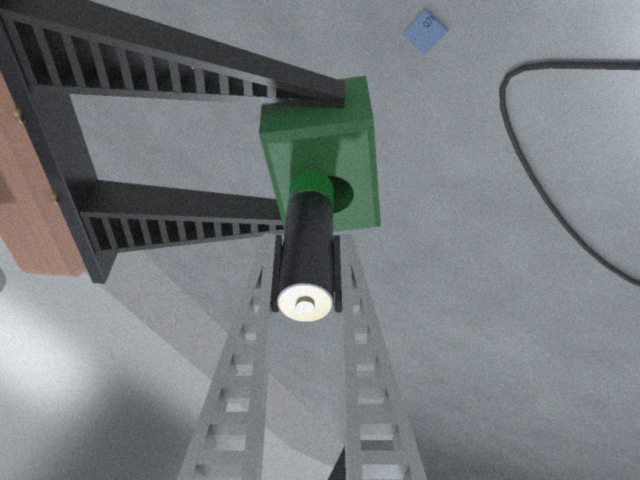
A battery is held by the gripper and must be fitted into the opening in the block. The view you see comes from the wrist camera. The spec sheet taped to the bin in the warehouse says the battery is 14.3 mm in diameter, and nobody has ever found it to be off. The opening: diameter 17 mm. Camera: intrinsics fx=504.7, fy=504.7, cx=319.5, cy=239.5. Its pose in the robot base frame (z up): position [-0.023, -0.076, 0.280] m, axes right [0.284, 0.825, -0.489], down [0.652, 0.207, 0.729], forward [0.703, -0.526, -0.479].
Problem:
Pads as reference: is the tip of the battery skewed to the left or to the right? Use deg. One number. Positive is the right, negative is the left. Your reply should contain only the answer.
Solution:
1.0
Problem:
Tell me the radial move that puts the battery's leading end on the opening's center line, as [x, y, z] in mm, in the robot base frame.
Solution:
[5.3, 3.6, -2.3]
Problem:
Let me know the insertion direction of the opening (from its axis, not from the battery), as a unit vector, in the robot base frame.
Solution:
[0.00, -0.53, -0.85]
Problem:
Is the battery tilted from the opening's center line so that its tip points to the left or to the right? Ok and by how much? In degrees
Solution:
2.4 degrees right
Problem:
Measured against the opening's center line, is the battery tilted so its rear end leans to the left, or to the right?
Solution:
left
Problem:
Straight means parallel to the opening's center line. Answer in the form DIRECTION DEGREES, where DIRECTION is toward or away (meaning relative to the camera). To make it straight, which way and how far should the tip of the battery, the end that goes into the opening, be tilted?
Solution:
toward 6.3
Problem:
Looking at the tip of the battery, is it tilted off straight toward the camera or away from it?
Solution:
Away
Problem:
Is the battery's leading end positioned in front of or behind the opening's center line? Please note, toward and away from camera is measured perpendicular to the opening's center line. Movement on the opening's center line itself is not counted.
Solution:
in front
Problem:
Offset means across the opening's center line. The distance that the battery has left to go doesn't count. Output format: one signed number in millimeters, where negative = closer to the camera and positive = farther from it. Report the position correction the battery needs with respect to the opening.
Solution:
4.0
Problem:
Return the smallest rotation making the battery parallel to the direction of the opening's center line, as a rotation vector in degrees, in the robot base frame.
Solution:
[-1, 6, -4]
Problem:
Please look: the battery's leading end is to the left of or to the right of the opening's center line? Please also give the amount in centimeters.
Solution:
0.55 cm left
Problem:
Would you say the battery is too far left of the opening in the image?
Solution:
Yes
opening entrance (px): (328, 195)
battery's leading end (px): (311, 188)
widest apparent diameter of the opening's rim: 51 px
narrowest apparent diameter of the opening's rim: 38 px
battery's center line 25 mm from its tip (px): (308, 238)
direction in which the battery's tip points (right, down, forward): [0.02, -0.65, 0.76]
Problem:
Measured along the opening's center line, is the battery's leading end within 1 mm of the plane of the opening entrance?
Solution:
yes
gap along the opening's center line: 0.09 cm
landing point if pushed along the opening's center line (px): (311, 187)
